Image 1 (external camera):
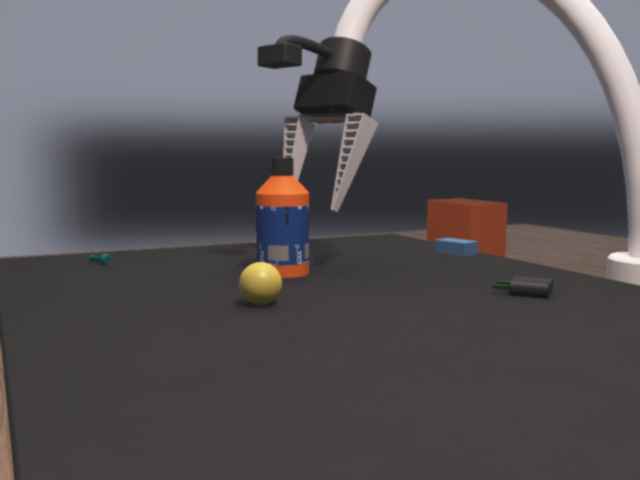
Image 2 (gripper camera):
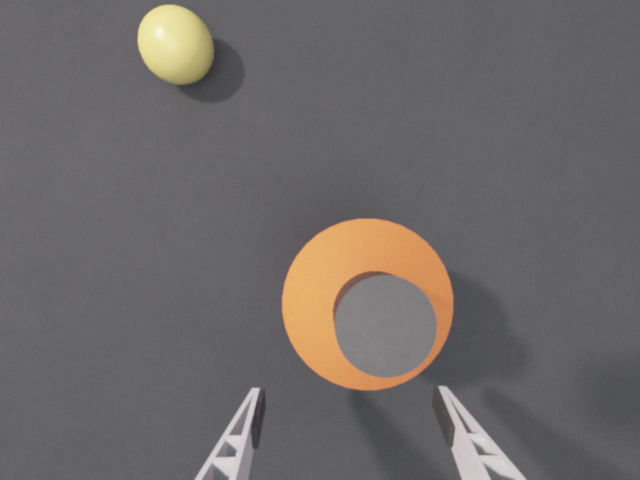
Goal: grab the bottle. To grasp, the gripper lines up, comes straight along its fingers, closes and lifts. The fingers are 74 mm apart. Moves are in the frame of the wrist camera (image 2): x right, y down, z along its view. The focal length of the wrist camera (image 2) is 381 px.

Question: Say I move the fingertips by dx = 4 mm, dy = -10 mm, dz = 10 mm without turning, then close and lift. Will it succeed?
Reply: No.
